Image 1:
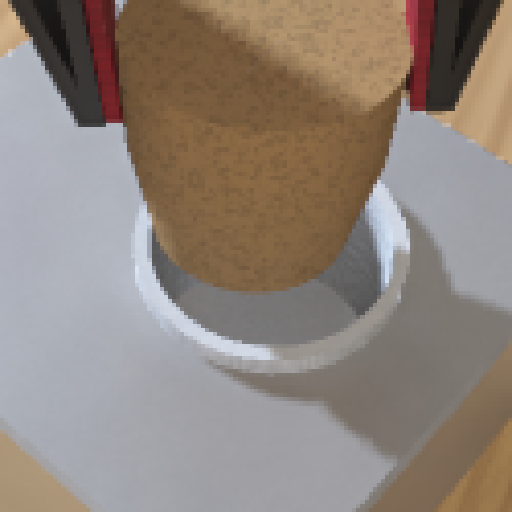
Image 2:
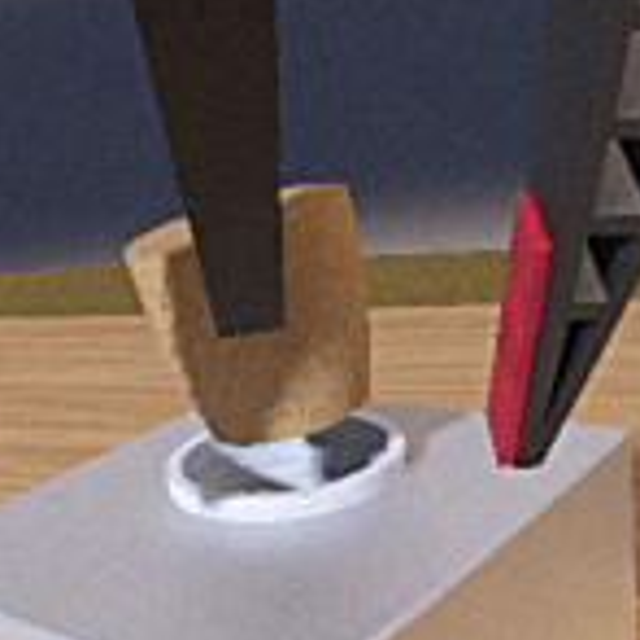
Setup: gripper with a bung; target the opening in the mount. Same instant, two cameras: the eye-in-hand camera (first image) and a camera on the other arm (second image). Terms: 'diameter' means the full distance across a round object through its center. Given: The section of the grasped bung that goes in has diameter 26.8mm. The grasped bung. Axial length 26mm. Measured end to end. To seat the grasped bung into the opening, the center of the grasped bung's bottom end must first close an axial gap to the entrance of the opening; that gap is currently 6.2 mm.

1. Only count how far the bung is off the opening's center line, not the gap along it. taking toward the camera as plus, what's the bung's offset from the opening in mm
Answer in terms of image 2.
+2.6 mm
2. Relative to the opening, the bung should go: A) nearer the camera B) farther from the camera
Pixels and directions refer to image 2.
B
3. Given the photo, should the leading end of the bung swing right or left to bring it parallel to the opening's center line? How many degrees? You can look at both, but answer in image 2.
left, 8°
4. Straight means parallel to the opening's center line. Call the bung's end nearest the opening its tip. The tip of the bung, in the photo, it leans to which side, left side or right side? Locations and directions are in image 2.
right
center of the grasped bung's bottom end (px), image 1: (251, 219)
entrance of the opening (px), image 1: (272, 241)
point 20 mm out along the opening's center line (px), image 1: (281, 127)
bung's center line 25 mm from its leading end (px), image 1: (264, 36)
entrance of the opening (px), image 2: (284, 451)
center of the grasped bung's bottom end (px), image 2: (291, 411)
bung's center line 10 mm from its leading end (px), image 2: (269, 337)
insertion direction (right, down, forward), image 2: [0.13, 0.97, 0.23]
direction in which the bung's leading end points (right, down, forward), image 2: [0.27, 0.94, 0.21]
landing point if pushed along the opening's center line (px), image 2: (297, 456)
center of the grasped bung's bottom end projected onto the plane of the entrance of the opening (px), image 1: (249, 252)
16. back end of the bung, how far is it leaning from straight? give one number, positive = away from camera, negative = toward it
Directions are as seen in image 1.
+8°
